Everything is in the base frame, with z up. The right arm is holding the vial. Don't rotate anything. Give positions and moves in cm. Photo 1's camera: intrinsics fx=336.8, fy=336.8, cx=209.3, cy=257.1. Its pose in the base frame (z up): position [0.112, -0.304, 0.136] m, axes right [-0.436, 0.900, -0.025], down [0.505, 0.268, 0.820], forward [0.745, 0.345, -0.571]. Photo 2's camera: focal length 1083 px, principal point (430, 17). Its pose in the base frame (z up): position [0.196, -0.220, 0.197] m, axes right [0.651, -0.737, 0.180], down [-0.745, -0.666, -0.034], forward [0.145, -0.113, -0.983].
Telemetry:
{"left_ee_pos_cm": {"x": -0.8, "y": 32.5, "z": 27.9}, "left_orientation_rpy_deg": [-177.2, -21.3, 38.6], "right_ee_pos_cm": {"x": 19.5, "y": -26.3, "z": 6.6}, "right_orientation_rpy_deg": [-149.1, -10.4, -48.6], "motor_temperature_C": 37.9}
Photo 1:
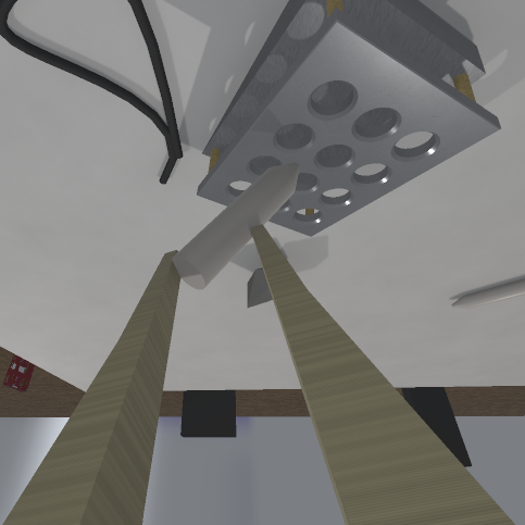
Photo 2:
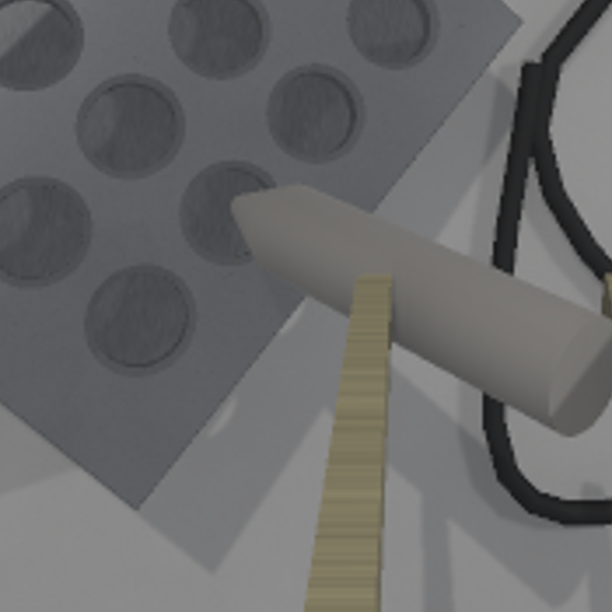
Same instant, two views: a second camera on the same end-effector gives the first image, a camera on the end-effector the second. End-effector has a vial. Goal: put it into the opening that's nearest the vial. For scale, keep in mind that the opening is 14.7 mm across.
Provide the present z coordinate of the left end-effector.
27.9
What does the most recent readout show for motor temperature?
37.9 C
